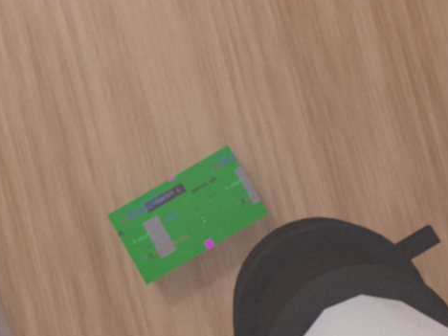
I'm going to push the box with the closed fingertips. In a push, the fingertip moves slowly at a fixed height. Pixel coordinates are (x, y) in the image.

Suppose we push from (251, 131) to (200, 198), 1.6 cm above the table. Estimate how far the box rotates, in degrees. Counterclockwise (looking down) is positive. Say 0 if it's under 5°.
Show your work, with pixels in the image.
In the image, it goes mostly down.
The center of mass is at (189, 213).
The push's line passes through the center of mass.
Pushing down, through the center of mass, slides it with almost no turn.
Answer: 0
